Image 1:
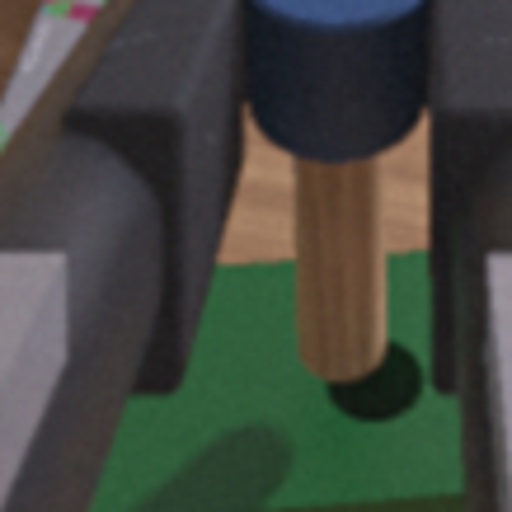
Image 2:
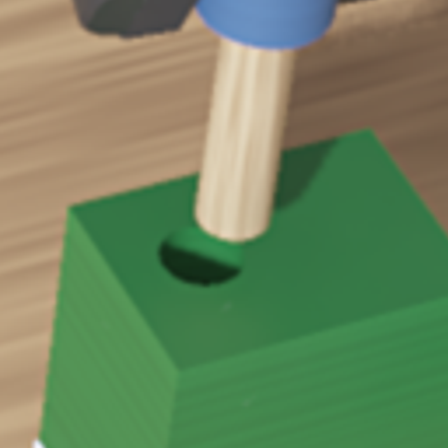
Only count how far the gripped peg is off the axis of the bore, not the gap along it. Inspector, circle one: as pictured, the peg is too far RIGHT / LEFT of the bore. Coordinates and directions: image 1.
Left
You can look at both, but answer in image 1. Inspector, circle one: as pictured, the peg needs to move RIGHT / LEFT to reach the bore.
Right
